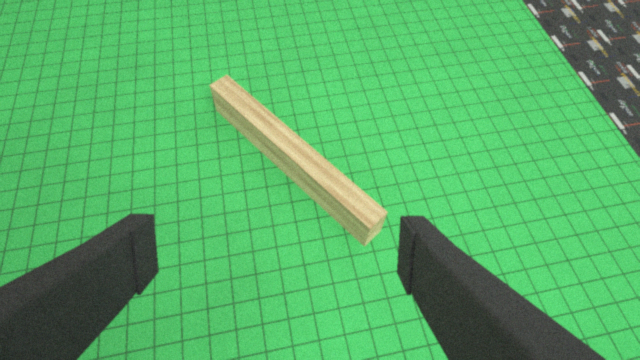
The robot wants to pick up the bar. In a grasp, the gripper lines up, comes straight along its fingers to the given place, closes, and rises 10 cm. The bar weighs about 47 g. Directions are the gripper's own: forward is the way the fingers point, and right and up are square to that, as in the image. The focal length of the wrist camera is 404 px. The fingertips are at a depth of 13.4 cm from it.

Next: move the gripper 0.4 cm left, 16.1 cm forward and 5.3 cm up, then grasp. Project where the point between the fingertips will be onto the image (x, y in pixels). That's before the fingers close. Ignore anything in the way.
(290, 79)

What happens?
The fingers miss it, and close on air.

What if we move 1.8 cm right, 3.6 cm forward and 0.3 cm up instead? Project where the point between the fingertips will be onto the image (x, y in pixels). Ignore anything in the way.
(328, 202)

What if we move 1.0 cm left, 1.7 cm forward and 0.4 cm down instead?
(254, 235)

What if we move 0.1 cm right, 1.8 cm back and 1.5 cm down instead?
(279, 314)

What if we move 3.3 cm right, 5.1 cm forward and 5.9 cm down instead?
(355, 315)
